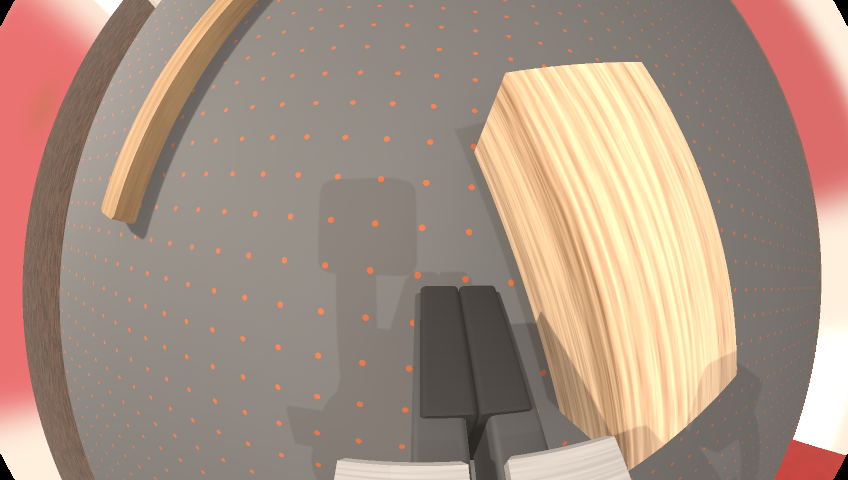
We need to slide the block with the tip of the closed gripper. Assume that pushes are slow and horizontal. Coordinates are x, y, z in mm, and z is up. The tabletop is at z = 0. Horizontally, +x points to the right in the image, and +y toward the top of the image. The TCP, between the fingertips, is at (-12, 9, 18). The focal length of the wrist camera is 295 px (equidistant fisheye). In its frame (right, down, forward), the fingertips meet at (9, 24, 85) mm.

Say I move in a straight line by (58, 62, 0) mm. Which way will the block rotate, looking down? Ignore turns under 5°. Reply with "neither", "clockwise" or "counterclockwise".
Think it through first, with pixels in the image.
The push goes from (455, 320) to (602, 140).
In the image, it goes mostly up.
The center of mass is at (618, 257). Projected to the push's height, it's at (608, 259).
The push's line passes left of the center of mass.
Pushing up, left of the center of mass, turns it clockwise.
Answer: clockwise

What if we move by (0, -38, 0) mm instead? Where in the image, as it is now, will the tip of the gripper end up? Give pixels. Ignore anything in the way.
(453, 434)

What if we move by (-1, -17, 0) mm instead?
(452, 373)

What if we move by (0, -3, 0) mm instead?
(455, 328)
